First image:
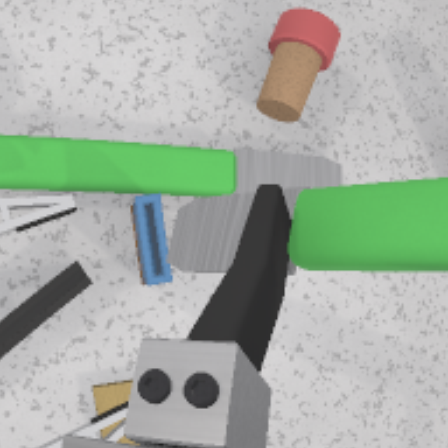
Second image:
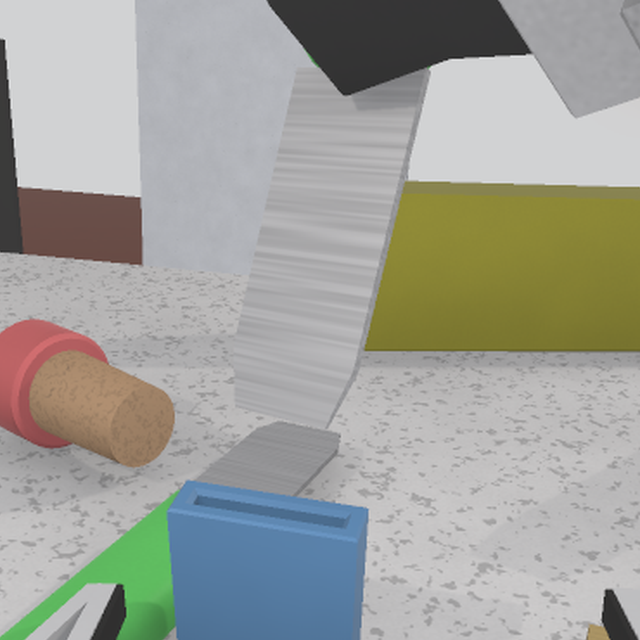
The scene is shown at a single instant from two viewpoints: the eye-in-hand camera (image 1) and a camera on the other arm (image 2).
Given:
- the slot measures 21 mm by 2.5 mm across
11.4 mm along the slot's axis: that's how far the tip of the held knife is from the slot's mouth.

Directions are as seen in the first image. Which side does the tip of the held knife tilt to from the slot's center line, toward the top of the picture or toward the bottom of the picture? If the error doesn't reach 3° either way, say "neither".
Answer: neither
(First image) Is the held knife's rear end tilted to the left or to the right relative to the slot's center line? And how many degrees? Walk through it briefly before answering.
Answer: Tip at (172, 235)
50 mm back along its center line: (315, 229)
If it were straight, that would be at (198, 220)
The difference has a component of 126.3 px to the right
At about 4.85 px/mm, that's 126.3 / 4.85 = 26.0 mm
Its rear end leans asin(26.0 / 50) = 31° that way, so its tip points to the left
=> 31° right
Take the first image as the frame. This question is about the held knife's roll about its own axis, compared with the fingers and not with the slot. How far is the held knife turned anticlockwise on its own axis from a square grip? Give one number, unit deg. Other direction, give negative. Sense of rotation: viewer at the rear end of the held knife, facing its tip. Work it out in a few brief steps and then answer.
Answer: Across its tip, its midline runs from (166, 262) to (178, 209)
Square in the fingers, that would run from (172, 263) to (173, 207)
So it's rolled about 15° clockwise
=> -15
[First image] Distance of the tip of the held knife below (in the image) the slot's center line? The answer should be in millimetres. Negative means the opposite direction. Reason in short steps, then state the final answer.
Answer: Tip at (172, 235), slot at (153, 239)
Gap along the axis ≈ 11.4 mm
Pushed straight in, it lands at (169, 237)
Its miss has a component of 1.8 px toward the top of the picture
Scale that way ≈ 3.42 px/mm
Offset = 1.8 / 3.42 = 0.5 mm
=> -0.5
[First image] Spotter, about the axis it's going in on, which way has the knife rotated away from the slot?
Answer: Clockwise
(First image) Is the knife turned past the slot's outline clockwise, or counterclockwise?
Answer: clockwise
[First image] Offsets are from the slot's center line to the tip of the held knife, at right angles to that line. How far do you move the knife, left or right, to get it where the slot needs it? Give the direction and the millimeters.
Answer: 4.7 mm left
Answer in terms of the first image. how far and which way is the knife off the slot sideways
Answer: 4.7 mm right
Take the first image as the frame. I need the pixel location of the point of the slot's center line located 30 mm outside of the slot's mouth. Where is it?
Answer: (160, 232)
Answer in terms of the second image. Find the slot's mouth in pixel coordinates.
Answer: (268, 507)
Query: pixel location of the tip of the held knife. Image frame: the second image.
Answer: (279, 418)
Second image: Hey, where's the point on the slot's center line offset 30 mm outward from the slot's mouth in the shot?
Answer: (266, 300)
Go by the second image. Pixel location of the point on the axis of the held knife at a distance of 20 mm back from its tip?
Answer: (314, 269)
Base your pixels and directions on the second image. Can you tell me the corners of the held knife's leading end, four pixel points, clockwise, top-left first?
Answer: (234, 406), (237, 407), (327, 430), (324, 429)
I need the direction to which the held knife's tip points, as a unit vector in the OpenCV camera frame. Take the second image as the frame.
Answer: [-0.23, 0.97, 0.08]
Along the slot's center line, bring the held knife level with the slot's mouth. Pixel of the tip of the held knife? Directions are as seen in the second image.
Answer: (279, 489)
